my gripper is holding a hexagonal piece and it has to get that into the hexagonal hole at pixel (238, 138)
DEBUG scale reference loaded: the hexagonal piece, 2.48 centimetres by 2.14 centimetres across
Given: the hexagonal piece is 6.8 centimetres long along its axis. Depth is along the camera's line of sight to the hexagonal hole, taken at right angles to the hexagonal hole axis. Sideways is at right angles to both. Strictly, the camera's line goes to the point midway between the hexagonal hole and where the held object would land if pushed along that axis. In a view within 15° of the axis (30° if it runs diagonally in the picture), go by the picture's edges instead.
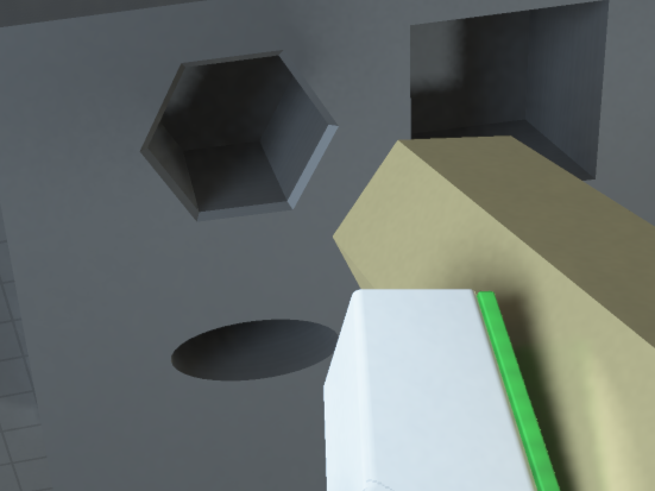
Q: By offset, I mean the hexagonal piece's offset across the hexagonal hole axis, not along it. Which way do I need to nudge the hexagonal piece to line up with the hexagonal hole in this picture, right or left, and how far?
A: Left, 15.6 mm
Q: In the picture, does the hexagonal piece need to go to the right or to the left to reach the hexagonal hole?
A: It needs to go to the left.
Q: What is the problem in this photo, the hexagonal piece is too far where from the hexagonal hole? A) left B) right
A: B
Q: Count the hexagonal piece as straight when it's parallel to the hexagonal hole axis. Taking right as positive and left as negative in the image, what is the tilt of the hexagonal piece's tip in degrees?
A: -5.9°
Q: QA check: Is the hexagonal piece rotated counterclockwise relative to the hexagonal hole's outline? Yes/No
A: No
